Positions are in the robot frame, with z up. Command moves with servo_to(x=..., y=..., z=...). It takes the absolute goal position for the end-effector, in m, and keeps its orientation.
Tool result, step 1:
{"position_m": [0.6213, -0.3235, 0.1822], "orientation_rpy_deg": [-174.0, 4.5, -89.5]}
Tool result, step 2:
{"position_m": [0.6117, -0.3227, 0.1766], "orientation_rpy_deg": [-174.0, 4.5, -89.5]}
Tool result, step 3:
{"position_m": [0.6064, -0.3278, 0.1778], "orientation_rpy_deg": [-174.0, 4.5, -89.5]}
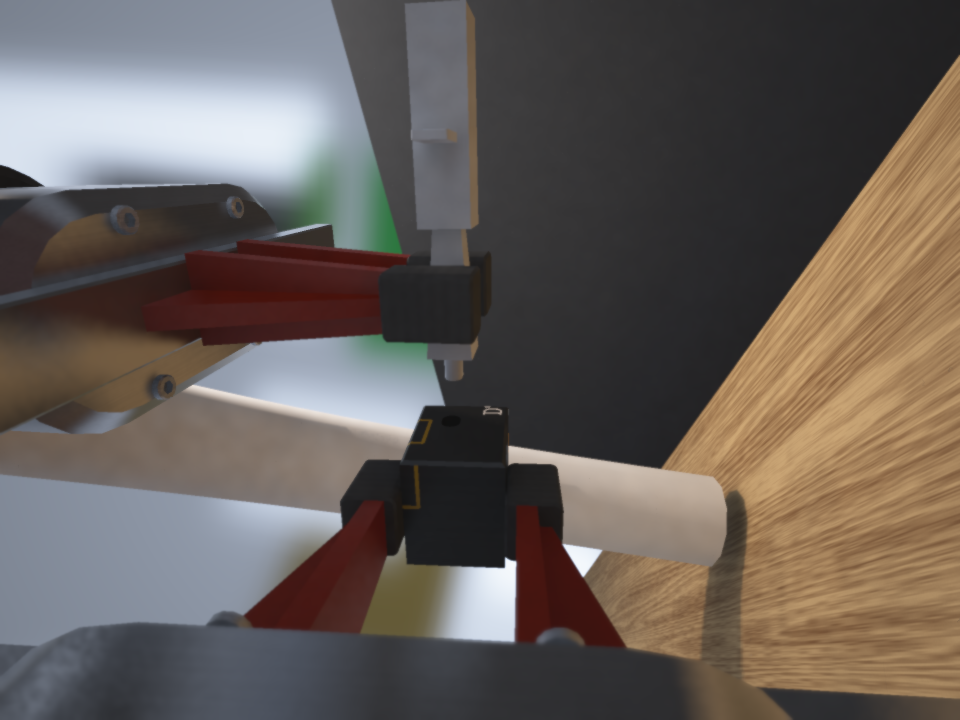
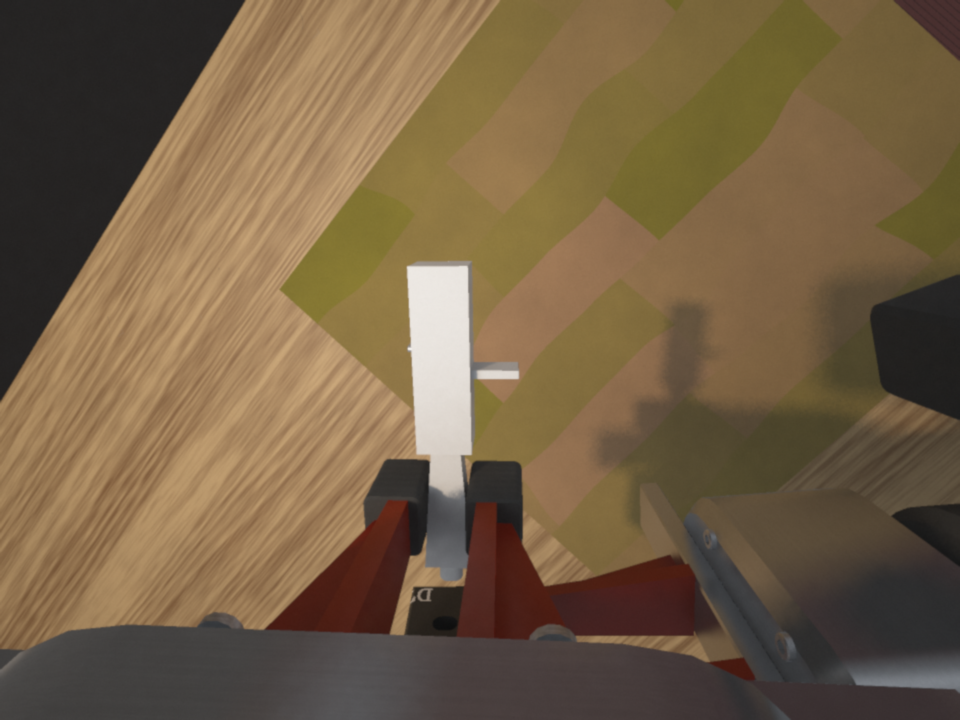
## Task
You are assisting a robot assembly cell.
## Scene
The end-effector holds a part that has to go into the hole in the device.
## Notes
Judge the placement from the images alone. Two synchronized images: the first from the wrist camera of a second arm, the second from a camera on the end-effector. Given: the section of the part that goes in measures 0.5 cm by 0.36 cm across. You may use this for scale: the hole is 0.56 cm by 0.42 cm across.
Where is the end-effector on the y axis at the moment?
-0.3278 m
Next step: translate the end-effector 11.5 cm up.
servo_to(x=0.6064, y=-0.3278, z=0.2928)
